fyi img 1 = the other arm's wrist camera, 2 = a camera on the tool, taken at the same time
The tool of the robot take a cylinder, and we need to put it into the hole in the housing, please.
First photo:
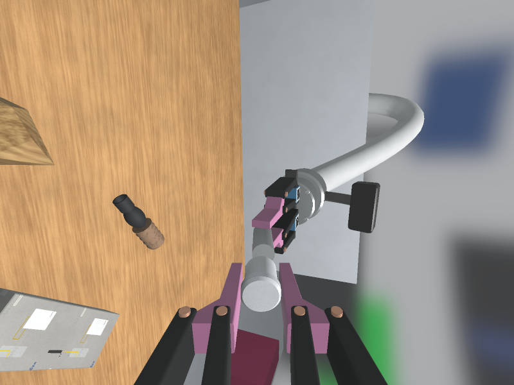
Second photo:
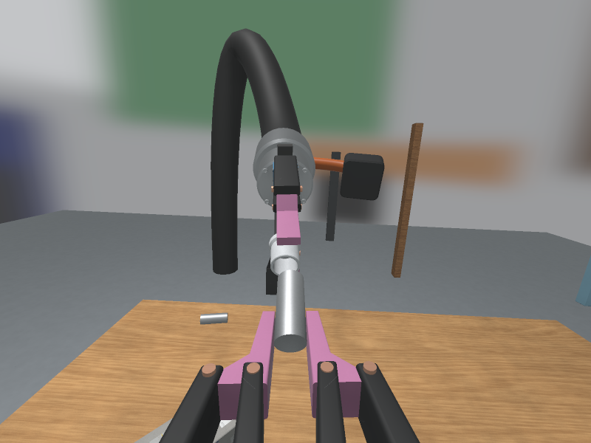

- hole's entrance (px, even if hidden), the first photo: (260, 269)
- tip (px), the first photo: (263, 254)
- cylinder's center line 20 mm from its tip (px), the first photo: (262, 241)
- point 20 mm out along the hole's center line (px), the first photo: (260, 252)
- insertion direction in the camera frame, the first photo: [0.00, 0.26, -0.97]
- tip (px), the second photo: (290, 279)
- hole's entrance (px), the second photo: (285, 266)
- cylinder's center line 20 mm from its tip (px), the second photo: (290, 307)
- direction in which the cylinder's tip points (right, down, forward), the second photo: [-0.03, -0.57, 0.82]
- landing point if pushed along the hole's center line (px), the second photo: (289, 264)
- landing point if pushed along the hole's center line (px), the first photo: (263, 265)

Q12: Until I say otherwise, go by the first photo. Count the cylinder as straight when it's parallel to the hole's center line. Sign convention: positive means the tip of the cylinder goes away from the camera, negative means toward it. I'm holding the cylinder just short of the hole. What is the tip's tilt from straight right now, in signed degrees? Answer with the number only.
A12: -2

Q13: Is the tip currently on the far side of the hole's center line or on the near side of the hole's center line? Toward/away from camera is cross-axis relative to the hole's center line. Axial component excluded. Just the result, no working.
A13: near side

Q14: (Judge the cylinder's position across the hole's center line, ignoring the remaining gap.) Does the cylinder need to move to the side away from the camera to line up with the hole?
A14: Yes

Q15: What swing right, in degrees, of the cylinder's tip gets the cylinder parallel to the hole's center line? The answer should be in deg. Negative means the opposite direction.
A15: -1
